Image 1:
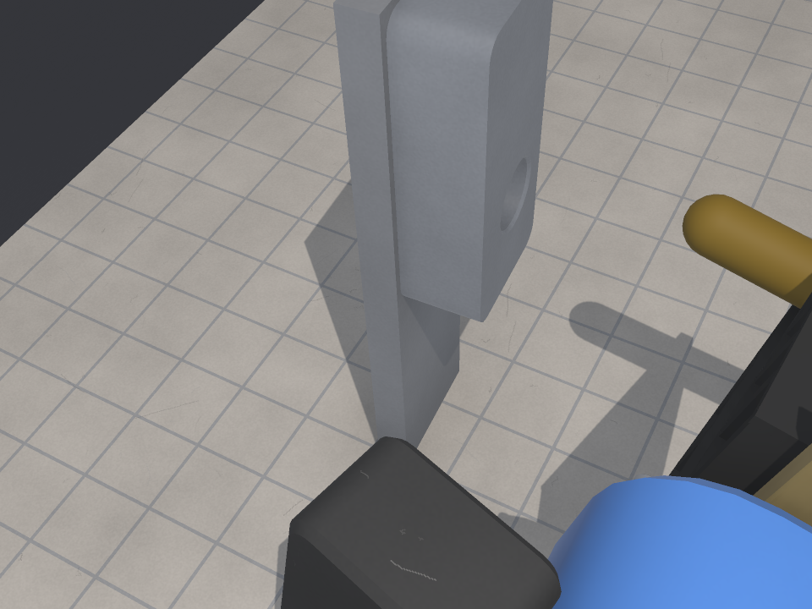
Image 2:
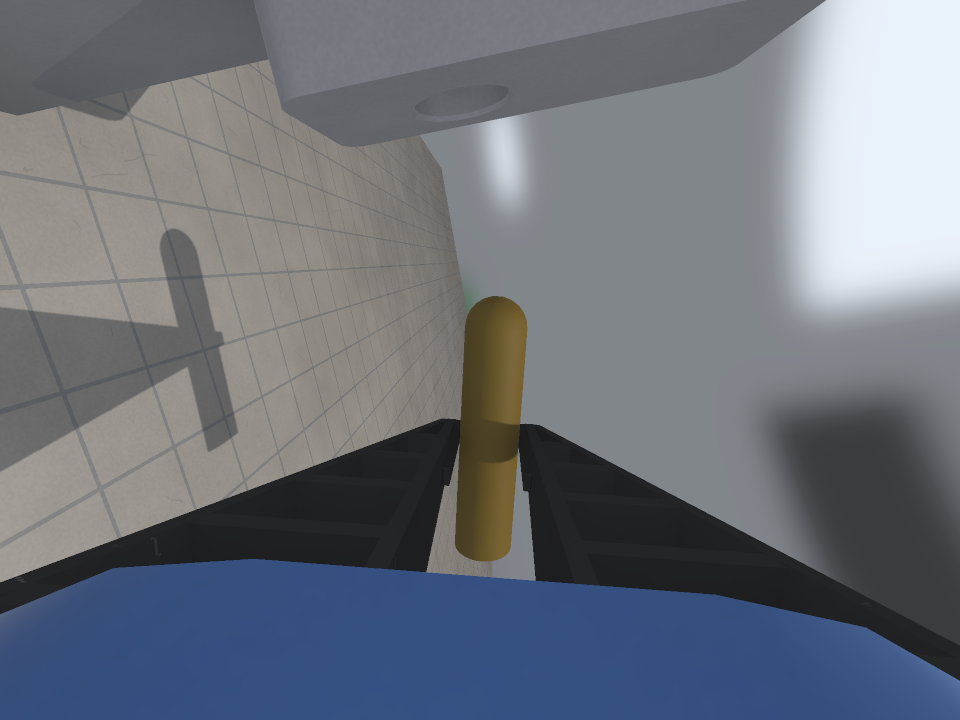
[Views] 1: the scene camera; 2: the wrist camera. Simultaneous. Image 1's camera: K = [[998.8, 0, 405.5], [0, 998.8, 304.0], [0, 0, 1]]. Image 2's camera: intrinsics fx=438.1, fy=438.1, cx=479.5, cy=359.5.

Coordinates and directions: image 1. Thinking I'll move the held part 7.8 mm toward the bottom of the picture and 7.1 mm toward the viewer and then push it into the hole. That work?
Not yet. Swing the held part's back end 12° toward the top of the picture and 6° toward the viewer, pivoting on its tip. Then make that move, and push it straight in.
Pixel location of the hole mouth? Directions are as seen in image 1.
[516, 195]
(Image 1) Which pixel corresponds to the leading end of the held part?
[687, 211]
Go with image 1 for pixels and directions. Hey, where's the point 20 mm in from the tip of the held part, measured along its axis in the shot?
[764, 252]
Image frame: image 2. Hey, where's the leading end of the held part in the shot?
[498, 296]
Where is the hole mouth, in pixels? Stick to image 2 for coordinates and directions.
[462, 105]
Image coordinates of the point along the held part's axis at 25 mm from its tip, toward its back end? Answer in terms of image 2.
[491, 397]
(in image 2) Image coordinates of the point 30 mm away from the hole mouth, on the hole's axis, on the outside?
[488, 261]
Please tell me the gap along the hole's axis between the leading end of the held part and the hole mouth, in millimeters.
38.9
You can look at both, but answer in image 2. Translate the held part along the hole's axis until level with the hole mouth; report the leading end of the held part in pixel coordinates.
[469, 118]
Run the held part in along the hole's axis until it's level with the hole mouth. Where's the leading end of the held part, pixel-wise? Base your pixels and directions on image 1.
[532, 166]
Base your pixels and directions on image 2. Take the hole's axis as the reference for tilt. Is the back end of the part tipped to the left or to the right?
left
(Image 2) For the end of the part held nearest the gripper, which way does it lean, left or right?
left
